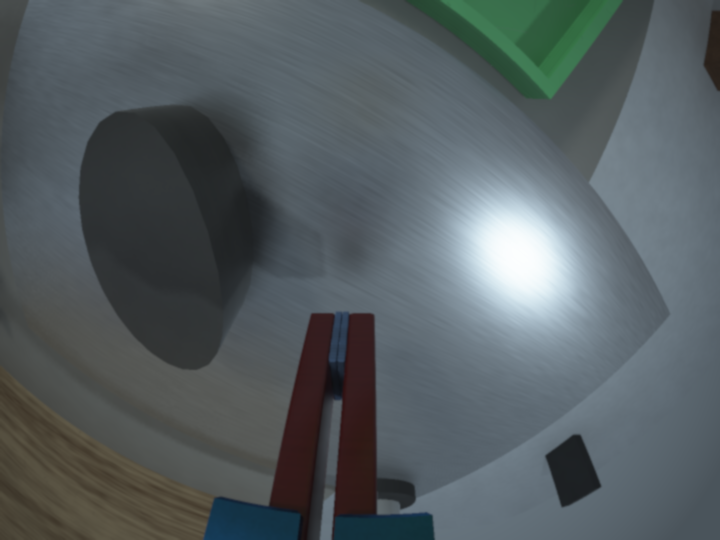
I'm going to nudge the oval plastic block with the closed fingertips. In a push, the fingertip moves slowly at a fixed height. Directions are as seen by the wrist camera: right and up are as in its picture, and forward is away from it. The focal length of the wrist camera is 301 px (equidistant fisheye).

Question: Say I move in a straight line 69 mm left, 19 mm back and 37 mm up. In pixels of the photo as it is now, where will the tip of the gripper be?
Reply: (163, 239)

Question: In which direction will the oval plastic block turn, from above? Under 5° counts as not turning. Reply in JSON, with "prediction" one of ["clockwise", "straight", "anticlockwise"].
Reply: {"prediction": "anticlockwise"}
